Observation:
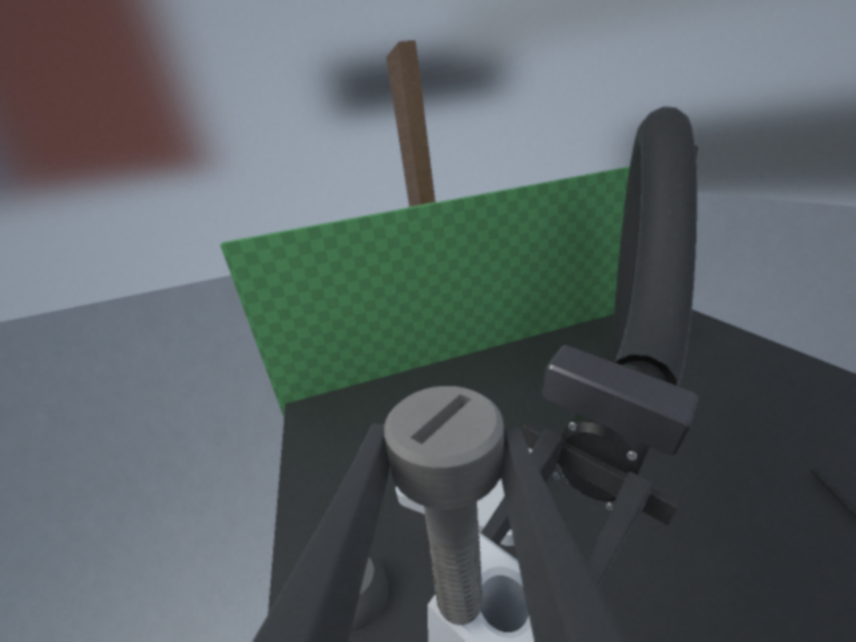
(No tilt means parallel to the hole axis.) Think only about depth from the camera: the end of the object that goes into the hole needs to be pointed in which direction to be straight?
Away from the camera

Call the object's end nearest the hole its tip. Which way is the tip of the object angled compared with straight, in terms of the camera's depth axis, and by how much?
Toward the camera, 6°

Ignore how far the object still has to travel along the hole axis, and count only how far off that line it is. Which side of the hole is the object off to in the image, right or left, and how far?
Left, 14.7 mm

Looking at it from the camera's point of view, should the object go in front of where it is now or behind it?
behind

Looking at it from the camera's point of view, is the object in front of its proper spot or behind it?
front

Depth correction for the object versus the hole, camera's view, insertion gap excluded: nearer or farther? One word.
farther

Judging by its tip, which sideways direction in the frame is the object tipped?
Right
